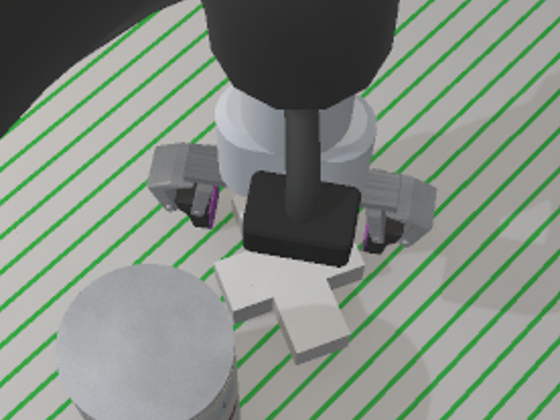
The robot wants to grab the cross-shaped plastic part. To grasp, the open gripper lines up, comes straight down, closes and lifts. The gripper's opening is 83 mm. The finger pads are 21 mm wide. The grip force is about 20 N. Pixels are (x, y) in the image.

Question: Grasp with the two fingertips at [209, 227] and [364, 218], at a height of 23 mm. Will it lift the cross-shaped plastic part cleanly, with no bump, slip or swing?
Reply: No
